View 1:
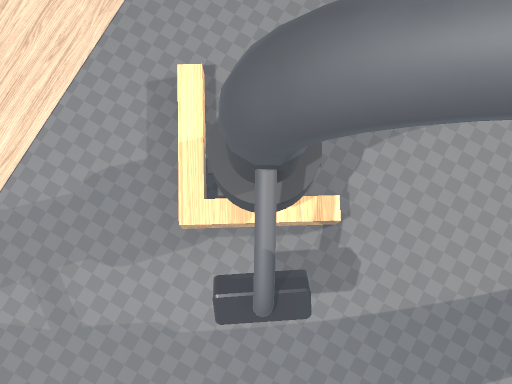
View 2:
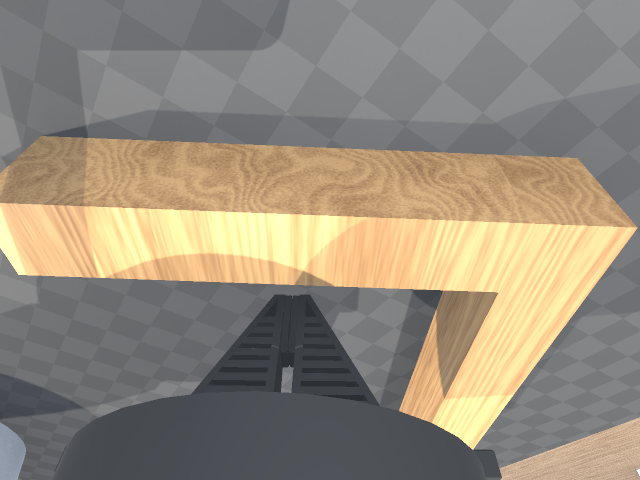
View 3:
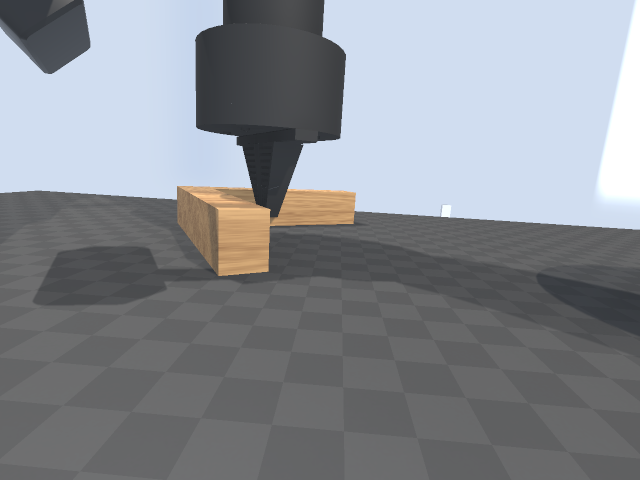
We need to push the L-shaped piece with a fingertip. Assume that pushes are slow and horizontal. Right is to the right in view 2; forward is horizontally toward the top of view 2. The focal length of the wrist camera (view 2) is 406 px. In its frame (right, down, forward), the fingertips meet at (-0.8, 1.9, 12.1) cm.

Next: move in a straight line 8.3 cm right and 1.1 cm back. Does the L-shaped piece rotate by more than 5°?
No.
